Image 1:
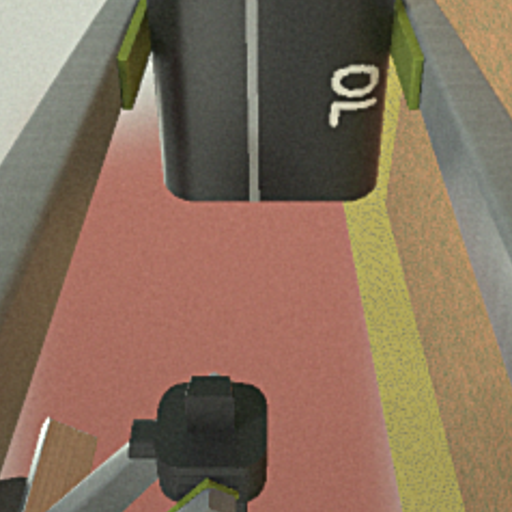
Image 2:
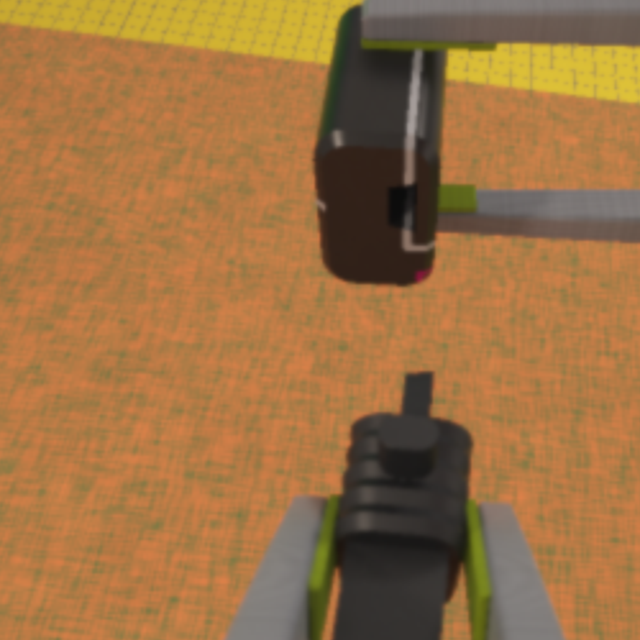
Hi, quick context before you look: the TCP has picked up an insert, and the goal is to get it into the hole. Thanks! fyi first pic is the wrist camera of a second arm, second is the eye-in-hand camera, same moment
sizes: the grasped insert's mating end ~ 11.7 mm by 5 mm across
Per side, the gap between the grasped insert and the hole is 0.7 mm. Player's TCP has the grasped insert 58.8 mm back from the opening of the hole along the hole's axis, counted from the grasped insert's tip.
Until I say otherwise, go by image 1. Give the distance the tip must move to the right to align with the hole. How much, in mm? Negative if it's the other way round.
10.6
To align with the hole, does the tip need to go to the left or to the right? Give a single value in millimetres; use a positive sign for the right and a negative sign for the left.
10.6
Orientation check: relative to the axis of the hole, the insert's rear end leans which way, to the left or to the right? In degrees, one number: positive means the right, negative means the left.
-1
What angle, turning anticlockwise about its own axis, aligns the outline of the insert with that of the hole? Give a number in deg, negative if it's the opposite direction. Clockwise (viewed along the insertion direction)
0
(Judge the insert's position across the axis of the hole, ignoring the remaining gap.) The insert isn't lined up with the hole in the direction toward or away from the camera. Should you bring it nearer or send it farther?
Farther
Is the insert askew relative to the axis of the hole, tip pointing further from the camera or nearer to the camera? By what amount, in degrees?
2° nearer
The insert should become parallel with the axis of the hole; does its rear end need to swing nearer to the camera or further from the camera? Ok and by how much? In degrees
2° nearer
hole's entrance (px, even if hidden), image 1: (248, 180)
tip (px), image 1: (209, 386)
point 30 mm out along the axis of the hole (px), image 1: (250, 279)
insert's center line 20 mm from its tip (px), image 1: (212, 431)
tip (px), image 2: (419, 390)
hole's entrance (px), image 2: (402, 207)
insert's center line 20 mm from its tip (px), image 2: (407, 485)
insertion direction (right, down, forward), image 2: [0.07, -0.86, 0.50]
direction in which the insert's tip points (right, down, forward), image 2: [0.11, -0.85, 0.51]
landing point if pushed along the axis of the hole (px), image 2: (434, 171)
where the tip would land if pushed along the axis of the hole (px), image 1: (197, 205)
